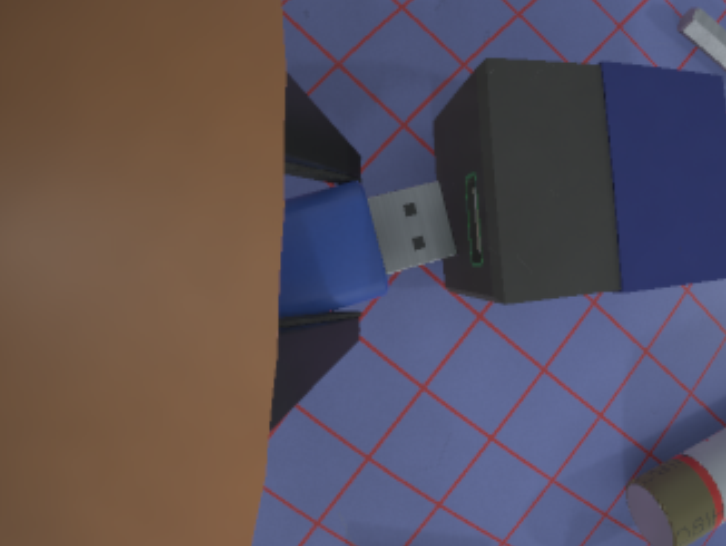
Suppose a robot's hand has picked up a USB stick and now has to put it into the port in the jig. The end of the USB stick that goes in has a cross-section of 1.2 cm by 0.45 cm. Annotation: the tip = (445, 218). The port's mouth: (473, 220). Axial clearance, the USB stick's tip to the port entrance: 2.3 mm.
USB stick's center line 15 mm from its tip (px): (355, 242)
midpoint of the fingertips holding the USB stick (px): (351, 247)
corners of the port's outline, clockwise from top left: (466, 180), (474, 175), (481, 262), (472, 262)
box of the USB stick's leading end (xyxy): [434, 180, 458, 255]
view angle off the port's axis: 74°
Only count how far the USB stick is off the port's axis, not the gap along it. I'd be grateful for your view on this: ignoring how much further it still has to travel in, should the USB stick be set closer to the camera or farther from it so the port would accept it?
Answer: closer
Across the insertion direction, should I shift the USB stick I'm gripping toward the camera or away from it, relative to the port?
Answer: I should shift it toward the camera.
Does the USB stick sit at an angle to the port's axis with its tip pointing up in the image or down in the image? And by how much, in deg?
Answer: 10° up
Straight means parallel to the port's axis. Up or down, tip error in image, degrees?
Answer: Up 10°
